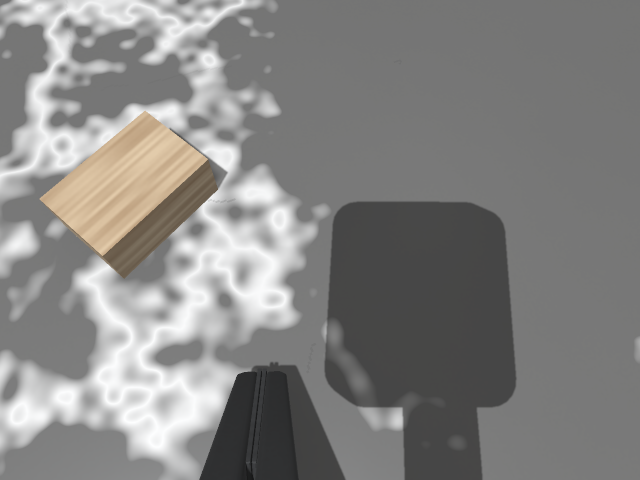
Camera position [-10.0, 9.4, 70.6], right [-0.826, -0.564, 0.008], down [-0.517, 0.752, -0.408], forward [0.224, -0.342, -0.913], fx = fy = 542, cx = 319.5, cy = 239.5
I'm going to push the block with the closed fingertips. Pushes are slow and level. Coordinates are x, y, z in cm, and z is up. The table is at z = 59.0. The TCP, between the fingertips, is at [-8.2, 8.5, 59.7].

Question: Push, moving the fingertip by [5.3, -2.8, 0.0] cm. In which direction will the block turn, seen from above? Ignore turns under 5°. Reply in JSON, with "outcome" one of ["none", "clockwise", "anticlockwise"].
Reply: {"outcome": "anticlockwise"}
